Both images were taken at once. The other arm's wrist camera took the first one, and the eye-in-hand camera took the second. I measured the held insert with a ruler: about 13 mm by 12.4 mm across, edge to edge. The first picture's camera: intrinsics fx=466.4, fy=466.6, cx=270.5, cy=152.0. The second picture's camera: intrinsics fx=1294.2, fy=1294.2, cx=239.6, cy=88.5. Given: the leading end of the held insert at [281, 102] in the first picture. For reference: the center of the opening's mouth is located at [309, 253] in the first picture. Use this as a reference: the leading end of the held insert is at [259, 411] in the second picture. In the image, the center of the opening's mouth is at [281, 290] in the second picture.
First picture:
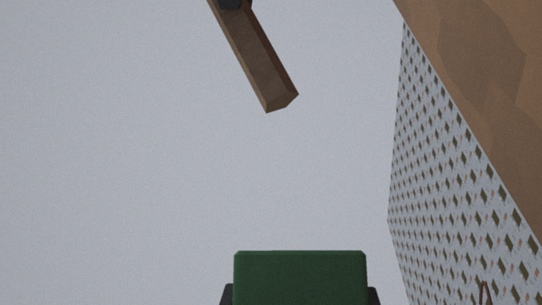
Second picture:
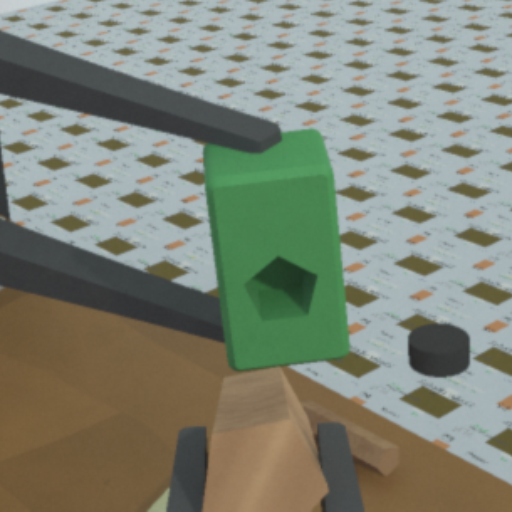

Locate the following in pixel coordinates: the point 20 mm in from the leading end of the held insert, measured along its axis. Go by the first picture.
[255, 54]
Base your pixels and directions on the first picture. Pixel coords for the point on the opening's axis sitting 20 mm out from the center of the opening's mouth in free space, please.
[307, 190]
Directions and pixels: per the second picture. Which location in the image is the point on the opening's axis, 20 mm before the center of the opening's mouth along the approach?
[292, 350]
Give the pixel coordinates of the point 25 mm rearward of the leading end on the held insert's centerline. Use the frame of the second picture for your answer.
[260, 439]
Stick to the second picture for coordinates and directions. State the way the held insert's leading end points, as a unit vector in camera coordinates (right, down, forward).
[0.01, 0.11, 0.99]
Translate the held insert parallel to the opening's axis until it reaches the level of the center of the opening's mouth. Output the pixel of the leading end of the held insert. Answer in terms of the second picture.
[240, 252]
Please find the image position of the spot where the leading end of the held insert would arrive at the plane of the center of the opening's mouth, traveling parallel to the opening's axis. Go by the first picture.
[281, 251]
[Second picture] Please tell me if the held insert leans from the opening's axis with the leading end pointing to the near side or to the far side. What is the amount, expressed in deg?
26.3° to the far side
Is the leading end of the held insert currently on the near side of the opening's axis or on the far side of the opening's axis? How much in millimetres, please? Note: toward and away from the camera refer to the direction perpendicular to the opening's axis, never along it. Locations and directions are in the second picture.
8.7 mm to the near side
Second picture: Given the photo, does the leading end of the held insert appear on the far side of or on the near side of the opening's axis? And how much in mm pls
8.7 mm to the near side
